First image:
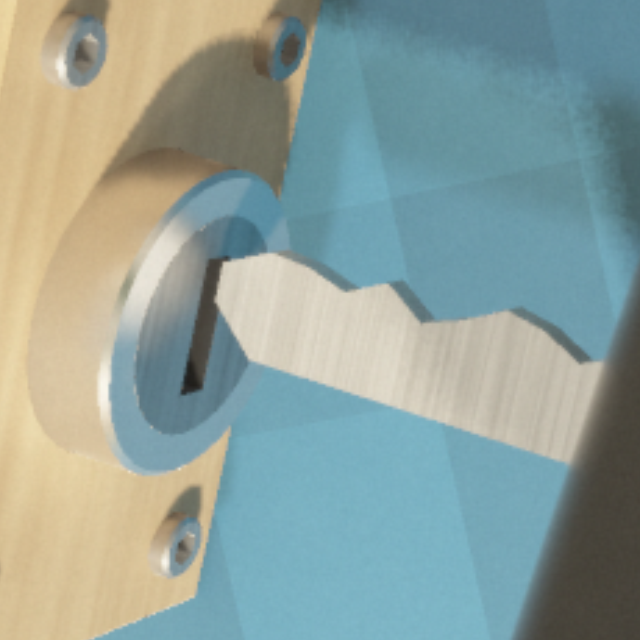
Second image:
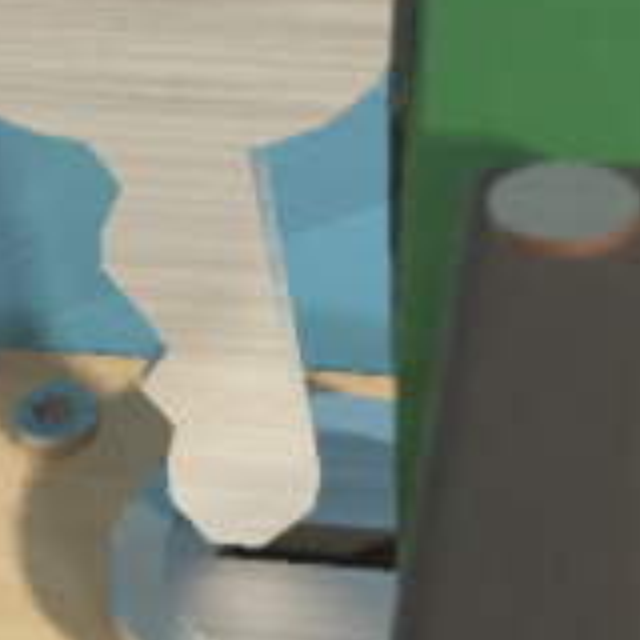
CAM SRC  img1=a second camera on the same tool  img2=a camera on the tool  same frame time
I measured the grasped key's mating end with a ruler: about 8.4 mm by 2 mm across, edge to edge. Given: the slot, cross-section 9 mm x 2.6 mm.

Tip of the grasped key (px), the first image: (227, 280)
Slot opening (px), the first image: (204, 325)
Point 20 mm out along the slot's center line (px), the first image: (493, 419)
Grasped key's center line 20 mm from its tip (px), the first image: (519, 373)
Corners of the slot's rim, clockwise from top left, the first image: (207, 259), (230, 255), (201, 389), (179, 395)
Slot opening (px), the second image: (310, 544)
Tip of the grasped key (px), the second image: (240, 528)
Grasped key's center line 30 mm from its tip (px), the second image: (150, 75)
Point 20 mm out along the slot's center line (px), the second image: (257, 254)
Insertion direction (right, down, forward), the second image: [0.09, 0.81, 0.59]
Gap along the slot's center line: 1.0 mm
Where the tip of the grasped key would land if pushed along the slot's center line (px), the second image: (243, 542)
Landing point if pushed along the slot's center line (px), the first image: (213, 275)
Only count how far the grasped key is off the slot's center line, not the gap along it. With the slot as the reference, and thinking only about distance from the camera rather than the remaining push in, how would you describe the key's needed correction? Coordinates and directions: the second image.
Closer to the camera
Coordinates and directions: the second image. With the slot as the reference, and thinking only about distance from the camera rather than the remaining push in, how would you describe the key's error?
Further from the camera than the target
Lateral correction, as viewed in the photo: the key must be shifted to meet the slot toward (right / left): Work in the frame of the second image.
Right
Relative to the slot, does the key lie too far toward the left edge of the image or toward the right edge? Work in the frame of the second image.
It lies too far toward the left edge.
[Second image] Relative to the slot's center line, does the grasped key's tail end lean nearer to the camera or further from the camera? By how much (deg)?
0°
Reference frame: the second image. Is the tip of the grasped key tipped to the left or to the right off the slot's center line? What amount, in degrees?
0°
